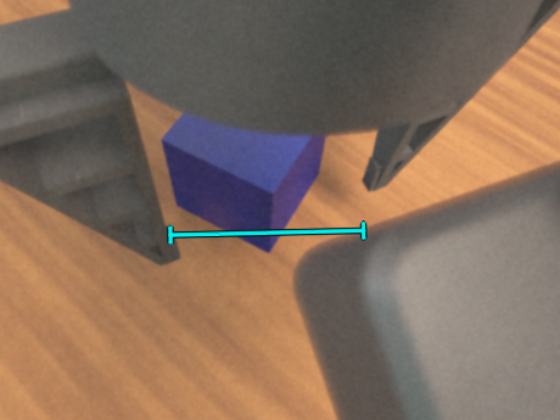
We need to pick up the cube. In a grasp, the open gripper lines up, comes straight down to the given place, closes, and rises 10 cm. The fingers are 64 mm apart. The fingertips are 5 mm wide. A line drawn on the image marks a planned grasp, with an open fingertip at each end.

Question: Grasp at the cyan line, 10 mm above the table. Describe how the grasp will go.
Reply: It slips out as the fingers close.
